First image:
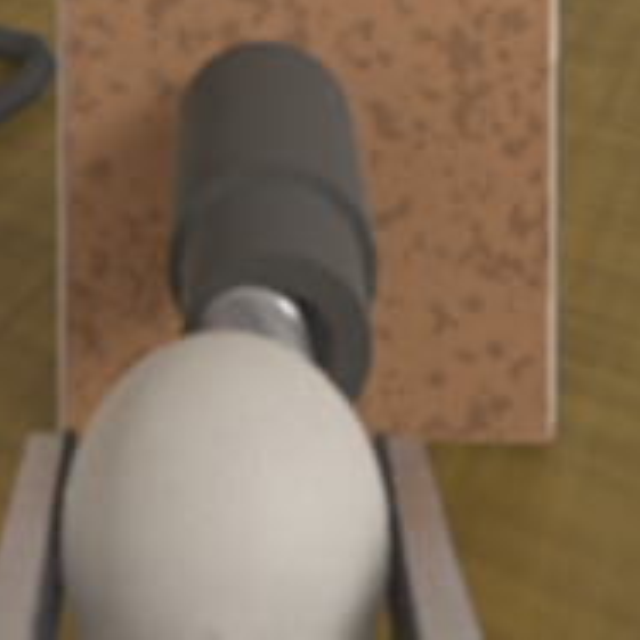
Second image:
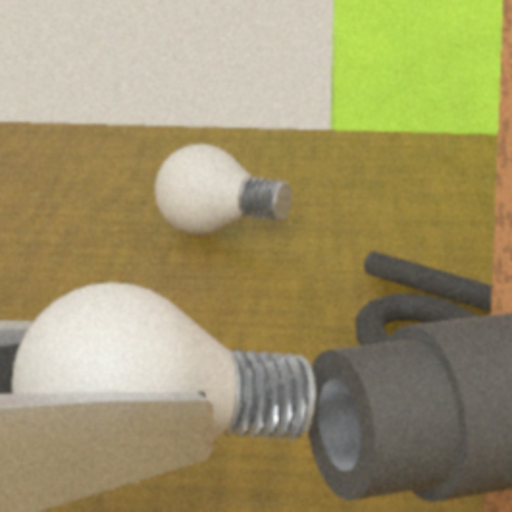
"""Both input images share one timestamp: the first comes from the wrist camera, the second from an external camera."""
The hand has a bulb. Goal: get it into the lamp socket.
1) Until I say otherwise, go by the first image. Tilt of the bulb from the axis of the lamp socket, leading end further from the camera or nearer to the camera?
Further

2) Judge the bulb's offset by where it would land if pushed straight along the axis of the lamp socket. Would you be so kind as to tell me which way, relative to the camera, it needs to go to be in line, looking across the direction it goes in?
Away from the camera

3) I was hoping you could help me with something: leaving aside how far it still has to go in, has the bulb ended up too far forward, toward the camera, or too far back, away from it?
forward

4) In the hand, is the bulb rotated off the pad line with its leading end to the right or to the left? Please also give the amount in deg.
Right, 6.1 deg
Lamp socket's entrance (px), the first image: [276, 348]
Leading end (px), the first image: [252, 346]
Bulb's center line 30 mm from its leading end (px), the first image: [221, 548]
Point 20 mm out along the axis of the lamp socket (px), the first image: [285, 504]
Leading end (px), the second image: [300, 397]
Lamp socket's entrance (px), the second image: [338, 424]
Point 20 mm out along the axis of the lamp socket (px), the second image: [208, 443]
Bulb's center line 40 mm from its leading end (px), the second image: [23, 377]
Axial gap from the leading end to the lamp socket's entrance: 5 mm
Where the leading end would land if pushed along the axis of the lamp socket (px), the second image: [330, 393]
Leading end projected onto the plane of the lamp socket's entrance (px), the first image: [251, 313]

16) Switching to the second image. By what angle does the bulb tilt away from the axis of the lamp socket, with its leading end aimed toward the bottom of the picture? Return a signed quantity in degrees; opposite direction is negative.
10.9
